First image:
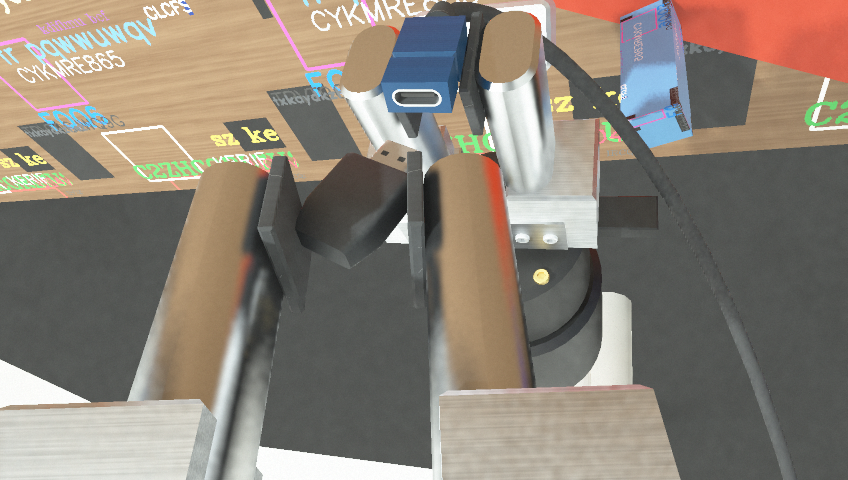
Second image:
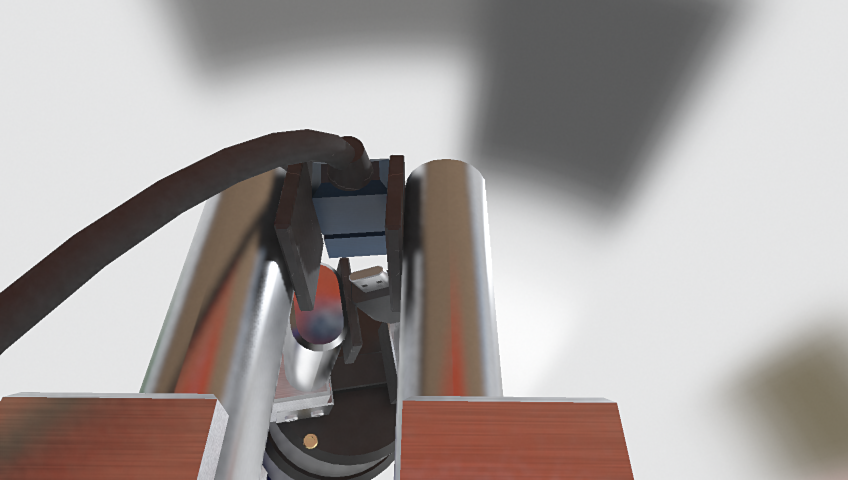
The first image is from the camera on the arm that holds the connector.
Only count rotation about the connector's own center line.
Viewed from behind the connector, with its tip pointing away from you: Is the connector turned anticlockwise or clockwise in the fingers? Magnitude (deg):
Anticlockwise, 8°
